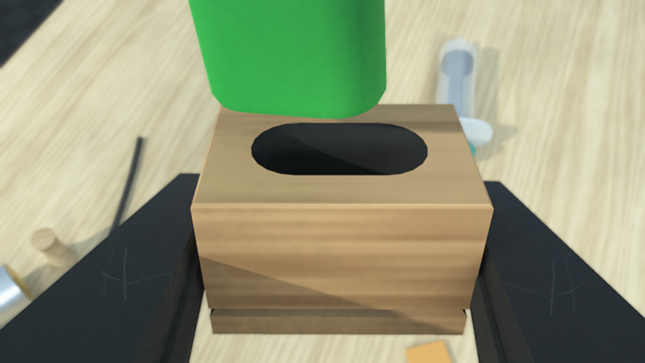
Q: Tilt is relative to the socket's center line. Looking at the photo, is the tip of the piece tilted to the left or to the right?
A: To the right.

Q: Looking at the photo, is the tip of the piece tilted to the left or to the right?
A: To the right.

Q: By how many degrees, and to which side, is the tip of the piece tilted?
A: 6° to the right

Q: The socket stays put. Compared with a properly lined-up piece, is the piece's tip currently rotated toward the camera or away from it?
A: The tip is rotated 3° away from the camera.

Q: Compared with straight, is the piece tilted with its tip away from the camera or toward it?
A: It's tilted with its tip away from the camera.

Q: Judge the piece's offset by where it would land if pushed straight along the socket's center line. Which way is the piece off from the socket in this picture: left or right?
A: left

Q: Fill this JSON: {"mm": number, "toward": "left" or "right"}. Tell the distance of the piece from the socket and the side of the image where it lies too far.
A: {"mm": 5, "toward": "left"}

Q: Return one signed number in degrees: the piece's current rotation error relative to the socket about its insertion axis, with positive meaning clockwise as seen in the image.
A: 16
